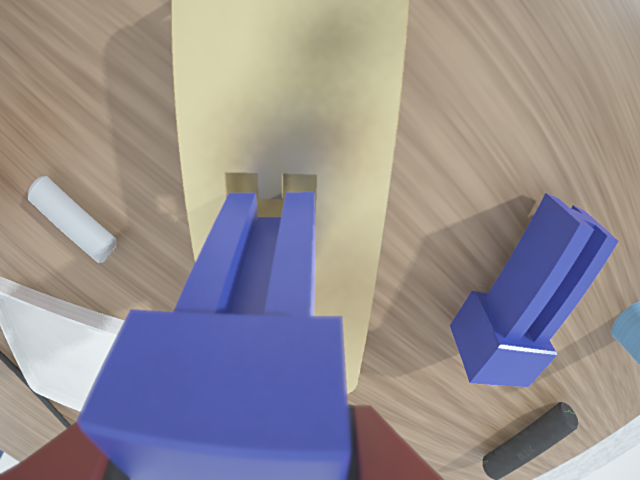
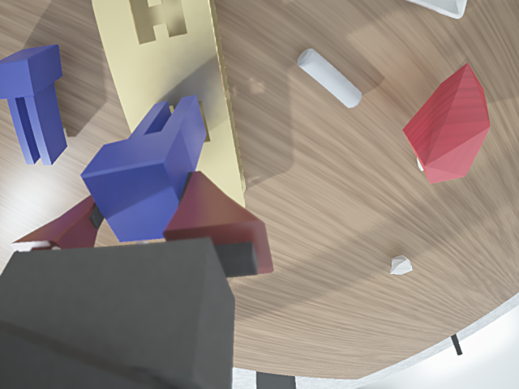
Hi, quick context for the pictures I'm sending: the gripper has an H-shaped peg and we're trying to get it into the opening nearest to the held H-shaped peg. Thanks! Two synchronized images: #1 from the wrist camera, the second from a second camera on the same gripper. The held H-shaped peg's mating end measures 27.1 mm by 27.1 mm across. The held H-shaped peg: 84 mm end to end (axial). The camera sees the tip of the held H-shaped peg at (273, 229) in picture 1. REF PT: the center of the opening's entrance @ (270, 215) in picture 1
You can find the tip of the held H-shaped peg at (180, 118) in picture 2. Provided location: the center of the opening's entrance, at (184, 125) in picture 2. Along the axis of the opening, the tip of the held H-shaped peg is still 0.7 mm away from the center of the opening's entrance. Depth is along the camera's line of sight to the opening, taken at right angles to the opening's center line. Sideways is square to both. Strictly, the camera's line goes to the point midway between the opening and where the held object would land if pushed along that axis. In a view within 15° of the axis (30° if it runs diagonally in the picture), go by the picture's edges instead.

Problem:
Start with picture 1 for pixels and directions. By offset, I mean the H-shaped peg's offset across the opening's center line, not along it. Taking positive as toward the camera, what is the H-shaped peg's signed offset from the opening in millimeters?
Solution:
-4.7 mm
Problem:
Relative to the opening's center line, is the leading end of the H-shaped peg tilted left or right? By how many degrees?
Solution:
Left, 1°
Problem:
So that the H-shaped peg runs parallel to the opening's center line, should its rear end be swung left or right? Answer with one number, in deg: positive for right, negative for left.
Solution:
-1
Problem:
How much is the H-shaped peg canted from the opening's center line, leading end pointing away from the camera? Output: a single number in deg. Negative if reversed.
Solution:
-1
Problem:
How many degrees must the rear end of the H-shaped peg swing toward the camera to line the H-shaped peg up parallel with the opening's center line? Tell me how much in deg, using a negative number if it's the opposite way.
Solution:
1
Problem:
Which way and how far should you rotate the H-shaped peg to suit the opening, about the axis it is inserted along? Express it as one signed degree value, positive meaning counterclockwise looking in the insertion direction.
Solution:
-2°
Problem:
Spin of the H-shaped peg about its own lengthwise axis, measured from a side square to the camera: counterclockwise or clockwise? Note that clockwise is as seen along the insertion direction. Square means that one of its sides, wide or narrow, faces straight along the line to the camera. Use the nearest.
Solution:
Counterclockwise
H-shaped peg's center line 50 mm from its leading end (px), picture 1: (250, 346)
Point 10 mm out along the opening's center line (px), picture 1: (266, 230)
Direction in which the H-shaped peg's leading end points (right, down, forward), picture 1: [0.00, -0.54, 0.84]
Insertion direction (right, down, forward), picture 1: [0.01, -0.52, 0.86]
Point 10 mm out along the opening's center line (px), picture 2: (180, 132)
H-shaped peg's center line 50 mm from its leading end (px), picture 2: (159, 161)
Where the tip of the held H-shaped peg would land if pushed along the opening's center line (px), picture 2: (180, 118)
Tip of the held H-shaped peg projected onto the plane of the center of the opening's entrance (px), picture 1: (273, 228)
